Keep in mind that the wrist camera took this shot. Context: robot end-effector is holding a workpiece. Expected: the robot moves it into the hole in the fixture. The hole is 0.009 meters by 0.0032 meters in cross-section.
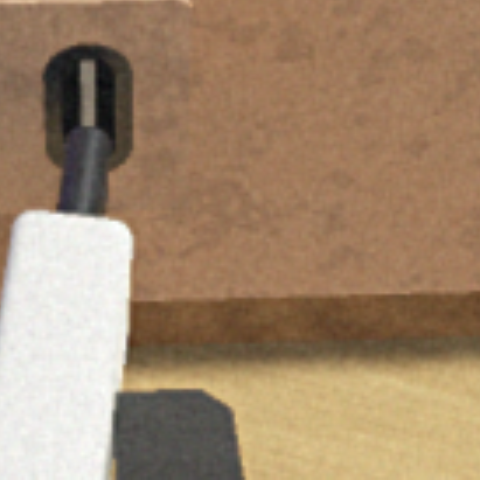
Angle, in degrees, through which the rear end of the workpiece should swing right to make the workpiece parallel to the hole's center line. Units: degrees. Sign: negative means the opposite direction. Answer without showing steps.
9

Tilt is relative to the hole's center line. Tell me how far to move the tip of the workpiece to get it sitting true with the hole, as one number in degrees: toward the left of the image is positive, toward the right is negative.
9°

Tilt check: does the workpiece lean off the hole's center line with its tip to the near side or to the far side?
Near side

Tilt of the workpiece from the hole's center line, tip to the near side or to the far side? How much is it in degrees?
10° to the near side

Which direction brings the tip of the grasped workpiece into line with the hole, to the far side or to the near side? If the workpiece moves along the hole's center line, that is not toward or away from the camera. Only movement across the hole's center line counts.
Near side

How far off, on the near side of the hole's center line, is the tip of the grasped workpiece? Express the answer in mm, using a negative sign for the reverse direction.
-1.1

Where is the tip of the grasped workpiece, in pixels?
(88, 162)

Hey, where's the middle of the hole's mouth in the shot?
(88, 110)

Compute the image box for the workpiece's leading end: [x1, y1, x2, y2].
[67, 123, 110, 200]

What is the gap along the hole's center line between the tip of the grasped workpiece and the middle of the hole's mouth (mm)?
3.0

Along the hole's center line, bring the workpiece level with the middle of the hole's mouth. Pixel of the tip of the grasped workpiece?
(87, 124)

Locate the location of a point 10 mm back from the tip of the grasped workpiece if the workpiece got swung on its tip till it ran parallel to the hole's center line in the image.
(92, 303)
